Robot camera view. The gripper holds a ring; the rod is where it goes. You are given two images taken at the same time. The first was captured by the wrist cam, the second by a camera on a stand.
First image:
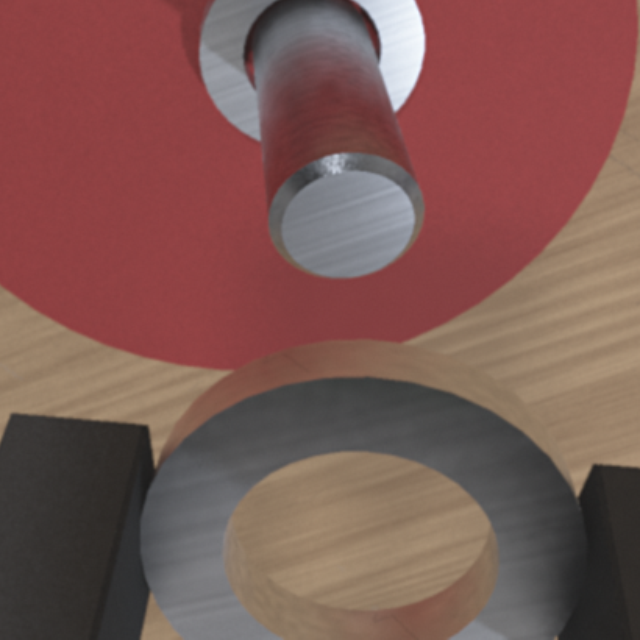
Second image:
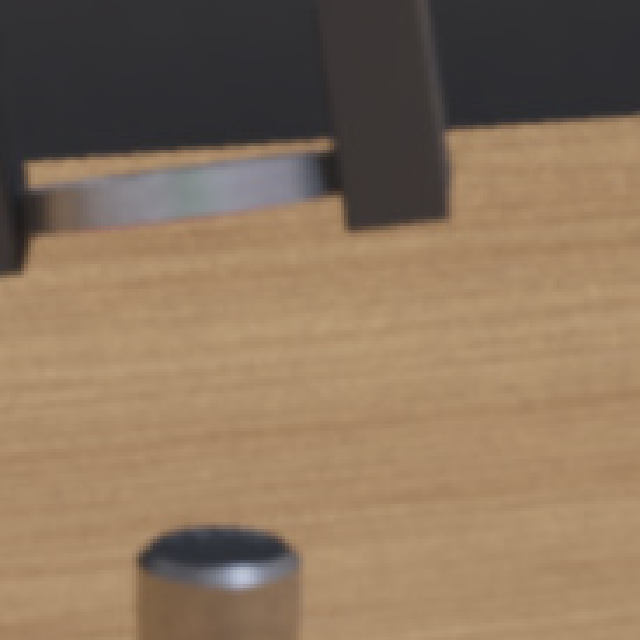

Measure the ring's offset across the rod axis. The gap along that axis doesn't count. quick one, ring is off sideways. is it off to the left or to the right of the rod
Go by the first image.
to the left
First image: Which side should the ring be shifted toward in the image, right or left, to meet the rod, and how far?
Right, 4.5 mm
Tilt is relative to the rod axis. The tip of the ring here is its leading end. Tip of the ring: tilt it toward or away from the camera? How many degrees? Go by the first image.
Toward, 14°
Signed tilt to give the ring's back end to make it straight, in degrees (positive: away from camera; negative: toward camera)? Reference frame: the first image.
+14°
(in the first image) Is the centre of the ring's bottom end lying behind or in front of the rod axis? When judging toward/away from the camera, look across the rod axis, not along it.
Behind
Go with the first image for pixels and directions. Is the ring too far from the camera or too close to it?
Too far from the camera, by 0.8 mm.
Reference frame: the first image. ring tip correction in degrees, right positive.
-6
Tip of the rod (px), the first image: [348, 226]
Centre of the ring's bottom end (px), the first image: [359, 515]
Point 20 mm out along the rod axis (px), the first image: [369, 331]
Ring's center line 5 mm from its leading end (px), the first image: [359, 555]
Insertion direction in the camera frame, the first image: [-0.08, -0.60, 0.80]
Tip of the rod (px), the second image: [218, 546]
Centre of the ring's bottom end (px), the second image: [186, 216]
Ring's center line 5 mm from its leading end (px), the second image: [181, 175]
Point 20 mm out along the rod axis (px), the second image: [220, 395]
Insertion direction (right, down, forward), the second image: [-0.02, 0.95, 0.31]
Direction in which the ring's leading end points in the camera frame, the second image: [0.13, 0.99, 0.09]
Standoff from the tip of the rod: 43.5 mm
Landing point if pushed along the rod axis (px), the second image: [184, 549]
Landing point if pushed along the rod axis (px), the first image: [315, 236]
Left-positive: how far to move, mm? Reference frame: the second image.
-4.4 mm
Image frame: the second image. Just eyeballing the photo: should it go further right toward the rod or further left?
It should go further right.
